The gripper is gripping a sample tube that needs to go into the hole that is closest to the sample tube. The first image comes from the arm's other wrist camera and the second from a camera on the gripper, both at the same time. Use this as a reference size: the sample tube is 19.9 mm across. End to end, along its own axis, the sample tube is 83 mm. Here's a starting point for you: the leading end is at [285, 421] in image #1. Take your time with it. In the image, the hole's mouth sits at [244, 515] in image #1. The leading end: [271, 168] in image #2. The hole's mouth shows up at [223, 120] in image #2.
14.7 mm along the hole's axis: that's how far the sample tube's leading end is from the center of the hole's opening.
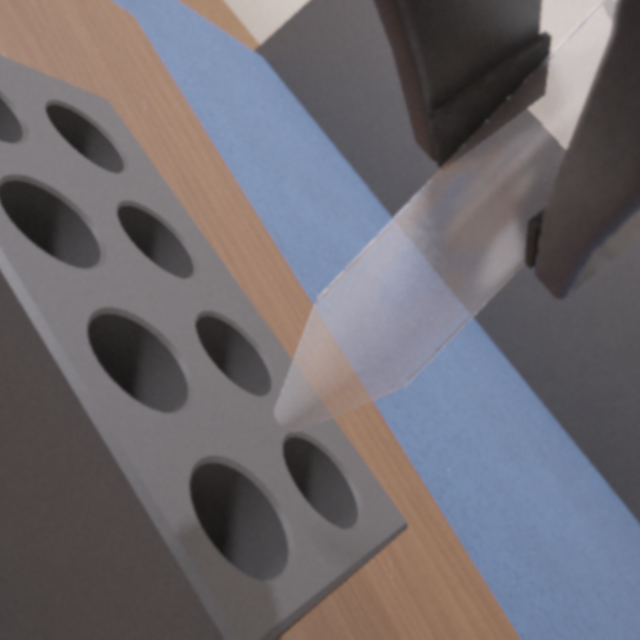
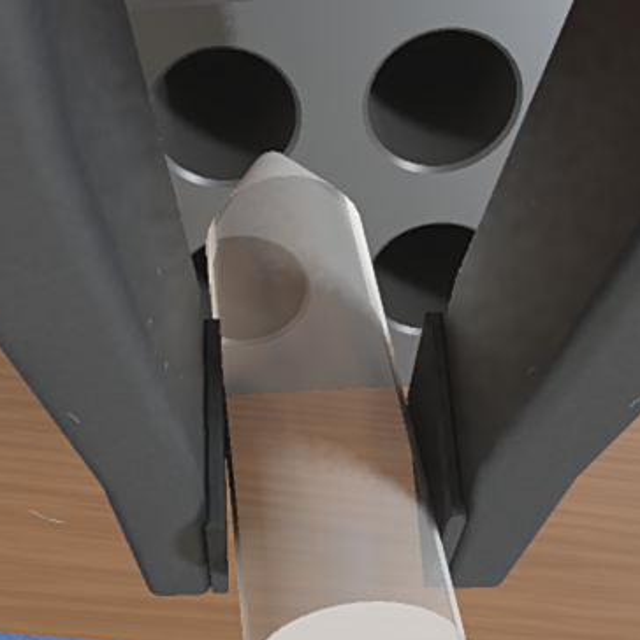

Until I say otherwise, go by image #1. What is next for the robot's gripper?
Tilt the sample tube's rear end 5° down in the image, pivoting on its leading end. Shift the sample tube 7.0 mm down in the image and 0.6 mm toward the camera. Then slide it straight in.
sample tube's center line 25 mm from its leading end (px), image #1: [393, 309]
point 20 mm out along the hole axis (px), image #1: [336, 435]
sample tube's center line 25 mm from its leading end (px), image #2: [290, 278]
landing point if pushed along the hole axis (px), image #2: [271, 112]
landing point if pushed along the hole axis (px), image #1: [218, 479]
